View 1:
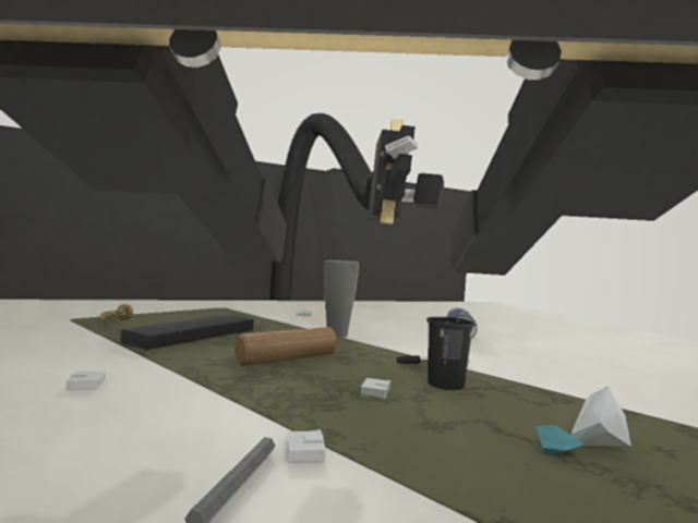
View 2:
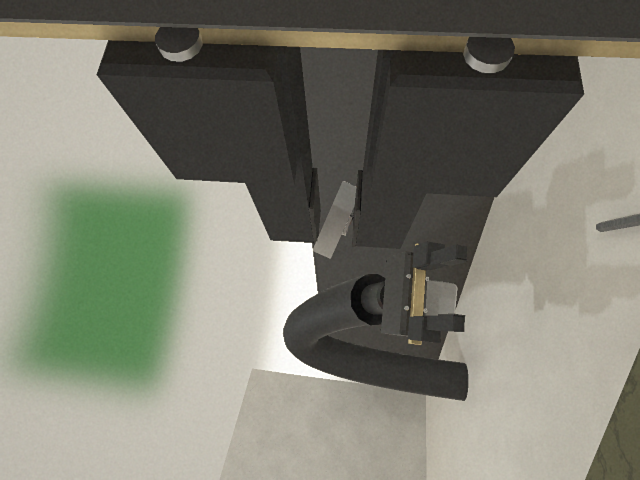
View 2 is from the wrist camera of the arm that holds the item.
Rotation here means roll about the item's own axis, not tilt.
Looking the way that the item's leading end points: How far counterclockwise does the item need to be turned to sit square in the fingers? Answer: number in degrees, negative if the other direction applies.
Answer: 20

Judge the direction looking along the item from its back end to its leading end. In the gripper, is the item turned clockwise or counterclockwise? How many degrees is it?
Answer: clockwise, 20°

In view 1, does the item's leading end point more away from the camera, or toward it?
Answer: toward

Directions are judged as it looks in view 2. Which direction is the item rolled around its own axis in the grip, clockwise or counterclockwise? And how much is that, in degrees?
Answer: clockwise, 20°

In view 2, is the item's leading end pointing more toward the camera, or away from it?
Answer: away
